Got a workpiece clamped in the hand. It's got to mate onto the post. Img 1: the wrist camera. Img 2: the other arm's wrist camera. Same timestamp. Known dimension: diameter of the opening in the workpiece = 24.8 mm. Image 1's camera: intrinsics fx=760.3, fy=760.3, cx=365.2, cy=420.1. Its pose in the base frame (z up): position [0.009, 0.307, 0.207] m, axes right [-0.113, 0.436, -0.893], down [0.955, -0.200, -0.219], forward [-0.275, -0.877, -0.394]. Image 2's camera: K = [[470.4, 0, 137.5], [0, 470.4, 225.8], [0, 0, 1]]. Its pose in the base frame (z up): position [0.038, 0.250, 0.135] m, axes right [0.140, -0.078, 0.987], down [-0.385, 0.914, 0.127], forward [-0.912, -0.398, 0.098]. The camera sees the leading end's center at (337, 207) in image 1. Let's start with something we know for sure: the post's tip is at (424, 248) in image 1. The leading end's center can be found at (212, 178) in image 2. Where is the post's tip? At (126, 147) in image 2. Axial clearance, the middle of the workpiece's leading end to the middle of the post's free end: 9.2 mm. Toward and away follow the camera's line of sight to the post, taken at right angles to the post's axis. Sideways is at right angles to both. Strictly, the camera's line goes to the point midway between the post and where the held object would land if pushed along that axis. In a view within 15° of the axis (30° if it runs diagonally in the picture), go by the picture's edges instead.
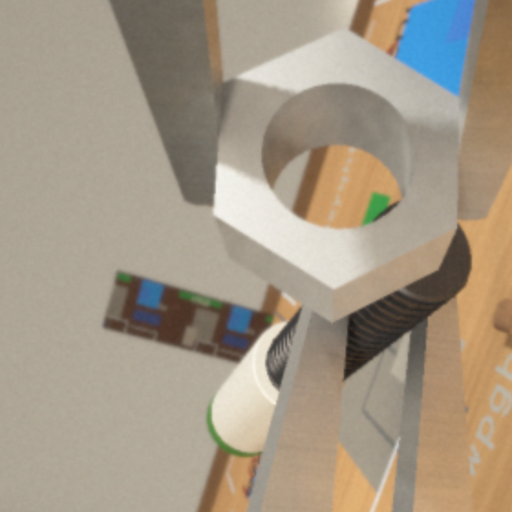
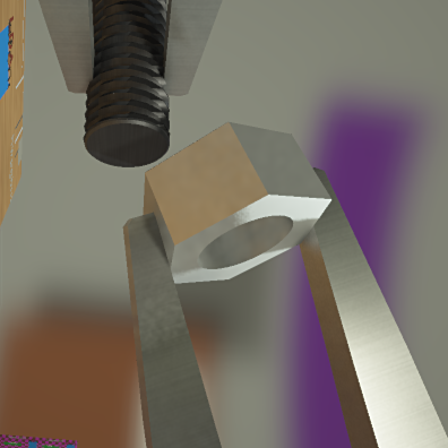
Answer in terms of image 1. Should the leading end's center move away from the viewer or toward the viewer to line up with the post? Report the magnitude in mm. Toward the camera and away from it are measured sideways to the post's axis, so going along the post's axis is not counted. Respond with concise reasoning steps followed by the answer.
Image 1: leading end at (337, 207), post at (424, 248)
Image 2: leading end at (212, 178), post at (126, 147)
Let g be the gap along the axis, d the offset away from image 1's camera, and s the offset to the right in image 1
s ≈ -18.1 mm
In image 1 it looks -6.8 mm out along the axis: 0.6 g + 0.8 d + 0.07 s = -6.8
In image 2 it looks 7.6 mm out along the axis: 0.84 g + 0.43 d - 0.32 s = 7.6
Solving: g = 9.2 mm, d = -13.8 mm
=> away, 13.8 mm
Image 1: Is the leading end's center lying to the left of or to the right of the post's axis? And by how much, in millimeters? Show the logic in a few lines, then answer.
Leading end at (337, 207), post at (424, 248)
Gap along the axis ≈ 9.2 mm
Pushed straight on, it lands at (321, 229)
Its miss has a component of 90.0 px to the left
Scale that way ≈ 4.98 px/mm
Offset = 90.0 / 4.98 = 18.1 mm
=> left, 18.1 mm
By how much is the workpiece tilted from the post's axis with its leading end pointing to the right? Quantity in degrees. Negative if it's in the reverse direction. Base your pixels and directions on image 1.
+11
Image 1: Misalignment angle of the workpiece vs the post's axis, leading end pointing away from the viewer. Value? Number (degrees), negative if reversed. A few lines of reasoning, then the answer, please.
Leading end at (337, 207)
20 mm back along its center line: (339, 156)
If it were straight, that would be at (378, 149)
The difference has a component of 27.2 px toward the viewer
At about 5.01 px/mm, that's 27.2 / 5.01 = 5.4 mm
Its tail end leans asin(5.4 / 20) = 16° that way, so its leading end points away from the viewer
=> +16
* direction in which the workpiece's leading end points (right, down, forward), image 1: [-0.05, 0.13, 0.99]
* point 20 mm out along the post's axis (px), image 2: (125, 214)
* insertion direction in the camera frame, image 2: [0.01, -0.92, 0.39]
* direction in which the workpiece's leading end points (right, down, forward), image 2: [-0.31, -0.83, 0.46]
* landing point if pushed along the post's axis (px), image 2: (210, 148)
